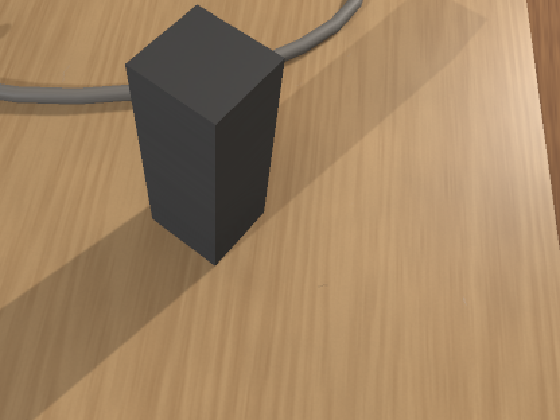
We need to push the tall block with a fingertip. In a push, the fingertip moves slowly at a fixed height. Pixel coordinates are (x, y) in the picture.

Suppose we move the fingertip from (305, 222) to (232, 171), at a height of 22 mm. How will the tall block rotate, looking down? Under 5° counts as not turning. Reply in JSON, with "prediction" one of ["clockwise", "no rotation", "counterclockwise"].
{"prediction": "counterclockwise"}

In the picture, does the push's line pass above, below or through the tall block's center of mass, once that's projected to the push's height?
Above it

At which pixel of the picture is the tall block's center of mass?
(207, 152)
